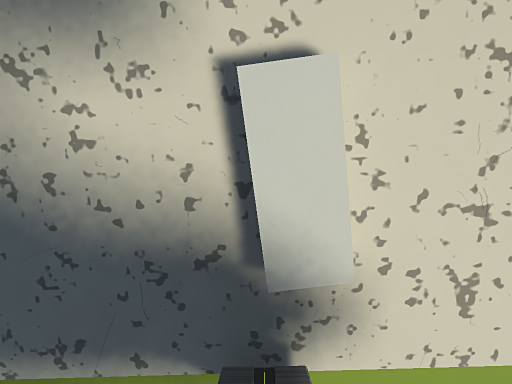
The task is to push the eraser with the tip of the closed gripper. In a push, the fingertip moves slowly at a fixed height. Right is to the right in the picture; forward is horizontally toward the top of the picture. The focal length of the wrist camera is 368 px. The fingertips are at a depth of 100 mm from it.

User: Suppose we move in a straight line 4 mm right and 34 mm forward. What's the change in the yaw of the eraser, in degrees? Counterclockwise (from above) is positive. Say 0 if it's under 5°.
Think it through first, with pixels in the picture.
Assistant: The push goes from [264, 382] to [282, 269].
In the picture, it goes mostly up.
The center of mass is at [297, 177].
The push's line passes through the center of mass.
Pushing up, through the center of mass, slides it with almost no turn.
Answer: 0

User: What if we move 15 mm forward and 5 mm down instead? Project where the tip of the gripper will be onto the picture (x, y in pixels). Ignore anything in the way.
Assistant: [264, 320]
